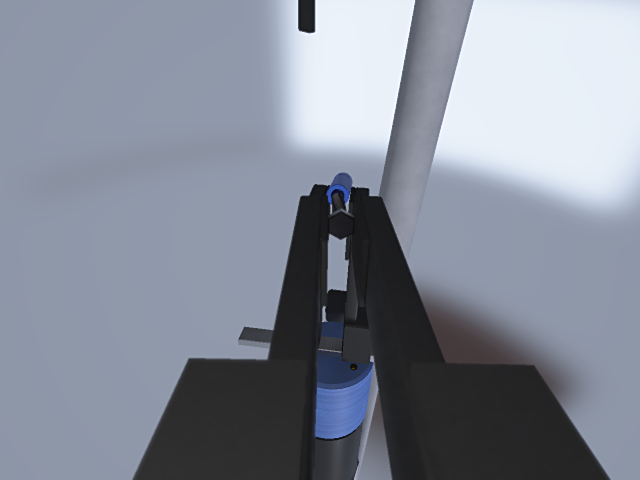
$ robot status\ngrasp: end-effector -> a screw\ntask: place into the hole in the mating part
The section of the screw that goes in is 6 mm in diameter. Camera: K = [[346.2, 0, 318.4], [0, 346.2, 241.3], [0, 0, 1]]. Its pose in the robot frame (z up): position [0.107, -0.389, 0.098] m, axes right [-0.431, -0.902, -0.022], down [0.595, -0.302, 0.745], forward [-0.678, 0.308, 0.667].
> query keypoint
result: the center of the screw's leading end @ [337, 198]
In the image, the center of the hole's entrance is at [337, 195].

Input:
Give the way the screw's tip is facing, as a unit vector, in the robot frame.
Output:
[-0.85, 0.37, 0.37]
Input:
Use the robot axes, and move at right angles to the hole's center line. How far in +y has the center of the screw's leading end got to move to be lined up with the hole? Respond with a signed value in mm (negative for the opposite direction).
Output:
+1
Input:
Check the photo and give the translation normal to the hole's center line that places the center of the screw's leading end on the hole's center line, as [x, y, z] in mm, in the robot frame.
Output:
[0.7, 0.7, 1.2]
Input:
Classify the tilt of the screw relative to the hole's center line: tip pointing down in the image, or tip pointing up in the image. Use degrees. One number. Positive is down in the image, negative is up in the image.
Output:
+1
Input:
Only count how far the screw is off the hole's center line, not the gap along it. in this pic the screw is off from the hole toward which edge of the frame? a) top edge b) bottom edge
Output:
a
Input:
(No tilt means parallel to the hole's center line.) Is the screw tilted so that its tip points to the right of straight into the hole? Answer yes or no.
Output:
no
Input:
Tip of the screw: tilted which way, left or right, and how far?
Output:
6° to the left
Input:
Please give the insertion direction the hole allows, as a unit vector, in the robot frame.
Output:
[-0.89, 0.27, 0.36]
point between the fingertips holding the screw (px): [340, 223]
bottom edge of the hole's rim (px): [337, 202]
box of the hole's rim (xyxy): [330, 188, 344, 202]
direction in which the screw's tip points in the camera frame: [0.02, -0.34, 0.94]
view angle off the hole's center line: 14°
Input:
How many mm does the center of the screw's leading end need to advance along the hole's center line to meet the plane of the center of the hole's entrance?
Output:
Can't tell exactly from nearly end-on: roughly 7 to 25 mm. A side view would settle it.
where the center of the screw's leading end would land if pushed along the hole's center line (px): [339, 193]
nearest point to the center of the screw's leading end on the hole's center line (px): [335, 201]
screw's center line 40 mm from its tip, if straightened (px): [328, 224]
